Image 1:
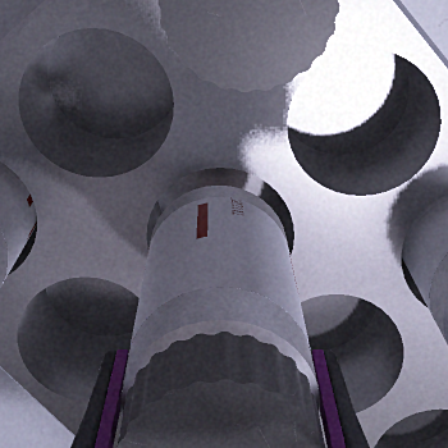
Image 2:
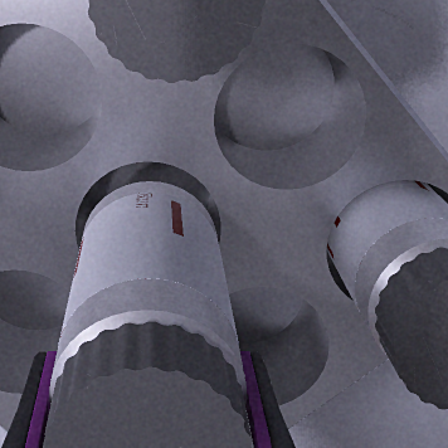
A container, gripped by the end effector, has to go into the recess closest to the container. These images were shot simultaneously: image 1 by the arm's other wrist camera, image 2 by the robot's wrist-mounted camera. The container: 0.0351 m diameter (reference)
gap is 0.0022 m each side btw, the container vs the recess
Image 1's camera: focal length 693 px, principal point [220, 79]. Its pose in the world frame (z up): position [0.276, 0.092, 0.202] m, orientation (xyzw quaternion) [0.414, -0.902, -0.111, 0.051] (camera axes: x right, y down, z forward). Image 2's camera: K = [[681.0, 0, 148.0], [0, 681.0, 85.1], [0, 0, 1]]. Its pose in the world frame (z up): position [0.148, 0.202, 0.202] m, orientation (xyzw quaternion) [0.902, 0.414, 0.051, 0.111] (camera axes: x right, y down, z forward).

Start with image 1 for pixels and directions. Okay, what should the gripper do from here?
It's lined up and straight, so guide it straight in.
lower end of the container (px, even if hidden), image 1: [218, 245]
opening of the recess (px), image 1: [220, 237]
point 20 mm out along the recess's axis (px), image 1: [220, 275]
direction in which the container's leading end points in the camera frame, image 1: [-0.01, -0.24, 0.97]
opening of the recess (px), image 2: [148, 230]
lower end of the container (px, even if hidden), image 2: [149, 240]
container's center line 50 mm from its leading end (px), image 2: [148, 361]
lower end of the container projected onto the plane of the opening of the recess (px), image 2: [149, 231]
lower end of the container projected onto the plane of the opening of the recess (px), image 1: [218, 235]
